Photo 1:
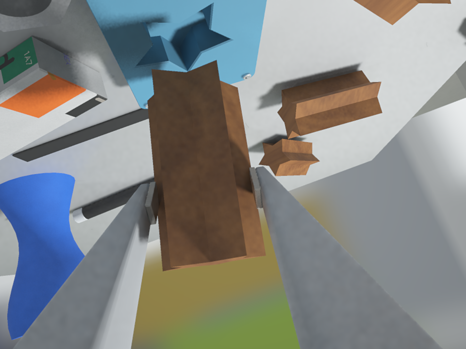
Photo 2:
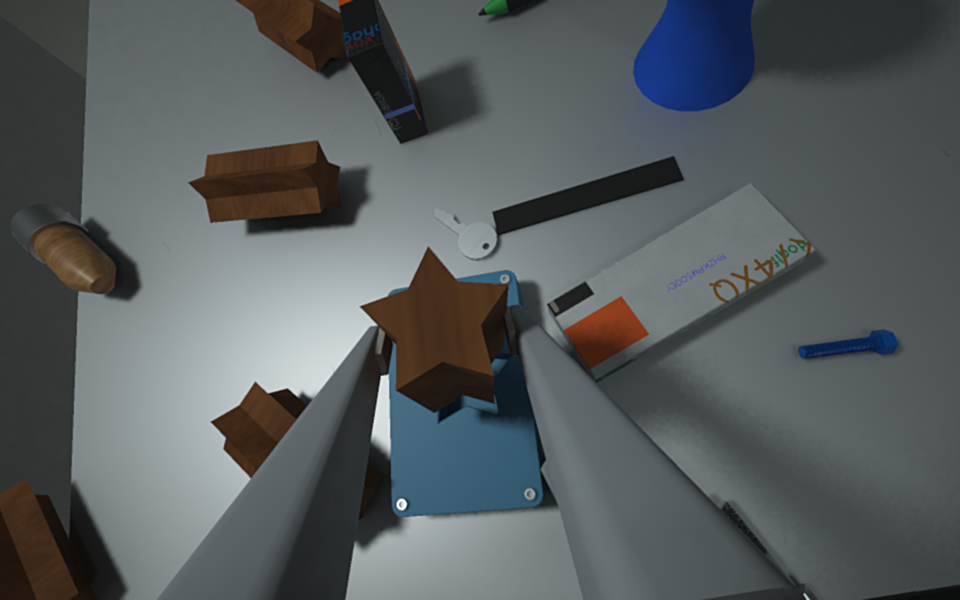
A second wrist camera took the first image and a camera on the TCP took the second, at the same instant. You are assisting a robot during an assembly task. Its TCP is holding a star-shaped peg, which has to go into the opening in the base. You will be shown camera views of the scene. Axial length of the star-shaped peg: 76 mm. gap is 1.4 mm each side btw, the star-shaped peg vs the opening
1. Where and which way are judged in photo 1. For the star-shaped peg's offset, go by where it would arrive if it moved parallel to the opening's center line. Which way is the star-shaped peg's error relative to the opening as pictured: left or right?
Left
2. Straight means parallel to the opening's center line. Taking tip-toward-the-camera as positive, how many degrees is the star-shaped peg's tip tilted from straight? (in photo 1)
-2 degrees
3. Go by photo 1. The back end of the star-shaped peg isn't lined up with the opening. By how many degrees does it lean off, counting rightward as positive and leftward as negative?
-11°
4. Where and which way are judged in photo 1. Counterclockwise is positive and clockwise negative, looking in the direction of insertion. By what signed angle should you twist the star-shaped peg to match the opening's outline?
-3°
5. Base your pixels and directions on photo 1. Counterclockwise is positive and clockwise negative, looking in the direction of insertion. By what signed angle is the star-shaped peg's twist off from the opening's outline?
+3°
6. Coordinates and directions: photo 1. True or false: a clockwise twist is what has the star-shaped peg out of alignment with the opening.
False
